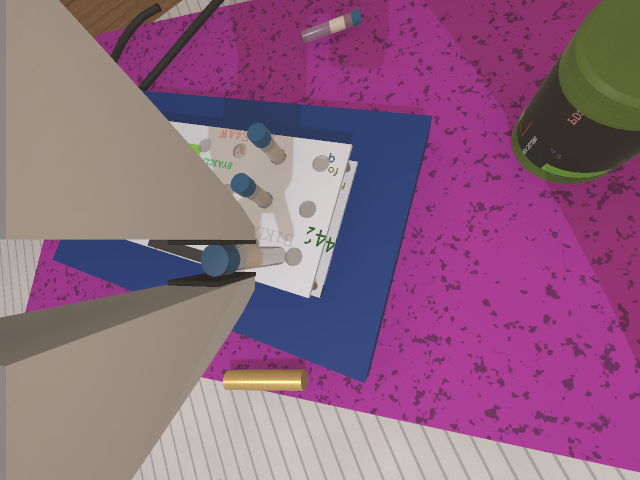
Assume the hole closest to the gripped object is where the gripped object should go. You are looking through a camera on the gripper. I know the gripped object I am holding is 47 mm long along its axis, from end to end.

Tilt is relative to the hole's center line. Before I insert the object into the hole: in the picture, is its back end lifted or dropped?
Dropped

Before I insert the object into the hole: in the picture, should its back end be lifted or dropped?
Lifted

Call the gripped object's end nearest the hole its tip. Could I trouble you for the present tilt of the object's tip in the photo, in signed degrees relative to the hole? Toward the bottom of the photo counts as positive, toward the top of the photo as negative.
-9.2°

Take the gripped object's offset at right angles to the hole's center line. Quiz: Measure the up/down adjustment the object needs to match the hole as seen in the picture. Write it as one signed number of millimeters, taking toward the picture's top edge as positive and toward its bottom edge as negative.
+1.8 mm
